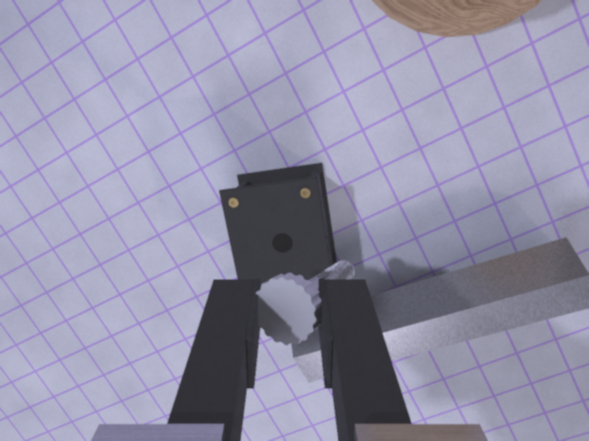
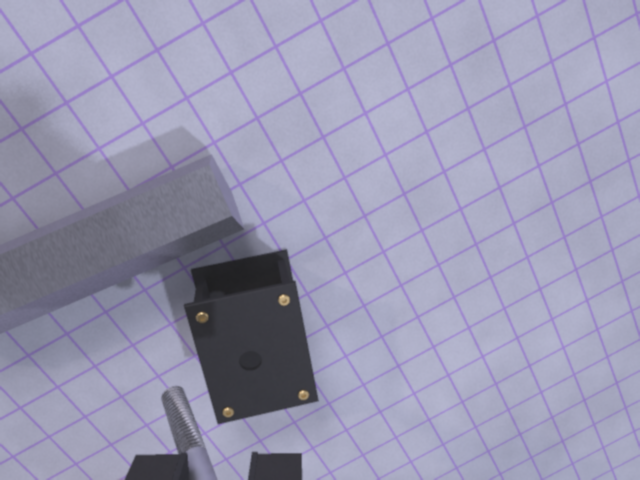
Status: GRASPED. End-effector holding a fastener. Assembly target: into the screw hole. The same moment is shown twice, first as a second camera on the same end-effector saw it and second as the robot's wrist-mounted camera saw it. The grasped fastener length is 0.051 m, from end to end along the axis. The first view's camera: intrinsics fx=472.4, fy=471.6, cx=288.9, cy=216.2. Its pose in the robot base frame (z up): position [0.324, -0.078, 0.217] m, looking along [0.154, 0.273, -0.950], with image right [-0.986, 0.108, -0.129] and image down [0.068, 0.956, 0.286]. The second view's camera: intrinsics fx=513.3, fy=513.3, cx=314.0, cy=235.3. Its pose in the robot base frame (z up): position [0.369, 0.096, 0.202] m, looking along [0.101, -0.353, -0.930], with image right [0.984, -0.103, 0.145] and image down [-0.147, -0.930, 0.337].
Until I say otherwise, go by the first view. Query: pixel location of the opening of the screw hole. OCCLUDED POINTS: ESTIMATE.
[282, 243]
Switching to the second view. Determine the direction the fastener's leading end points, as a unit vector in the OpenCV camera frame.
[-0.45, -0.44, 0.78]
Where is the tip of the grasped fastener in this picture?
[172, 394]
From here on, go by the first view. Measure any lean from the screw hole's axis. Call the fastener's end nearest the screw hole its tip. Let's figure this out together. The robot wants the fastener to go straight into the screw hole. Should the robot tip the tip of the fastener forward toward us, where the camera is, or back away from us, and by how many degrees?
Forward toward us, 5 degrees.
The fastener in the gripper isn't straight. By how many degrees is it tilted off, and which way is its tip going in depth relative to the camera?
5°, tip away from the camera
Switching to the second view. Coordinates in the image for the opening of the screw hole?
[250, 360]
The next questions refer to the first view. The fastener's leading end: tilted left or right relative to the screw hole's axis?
Right
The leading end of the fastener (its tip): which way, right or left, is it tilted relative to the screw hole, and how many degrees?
Right, 20°
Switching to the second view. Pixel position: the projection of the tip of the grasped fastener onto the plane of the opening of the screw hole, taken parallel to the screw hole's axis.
[178, 360]
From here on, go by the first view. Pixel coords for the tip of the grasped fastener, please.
[344, 270]
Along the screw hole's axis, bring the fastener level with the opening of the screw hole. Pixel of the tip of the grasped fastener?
[345, 251]
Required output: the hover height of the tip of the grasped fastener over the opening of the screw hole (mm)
20 mm
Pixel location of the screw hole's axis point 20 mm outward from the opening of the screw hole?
[274, 261]
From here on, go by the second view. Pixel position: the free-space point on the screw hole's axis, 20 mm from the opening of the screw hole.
[252, 394]
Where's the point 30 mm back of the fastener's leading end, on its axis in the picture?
[197, 465]
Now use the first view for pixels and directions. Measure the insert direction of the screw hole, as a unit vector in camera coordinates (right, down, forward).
[0.13, -0.29, 0.95]
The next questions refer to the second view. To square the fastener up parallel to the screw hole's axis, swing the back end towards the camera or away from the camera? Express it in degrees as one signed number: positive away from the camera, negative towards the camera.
-7
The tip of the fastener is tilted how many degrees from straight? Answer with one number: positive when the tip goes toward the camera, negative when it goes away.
+7°
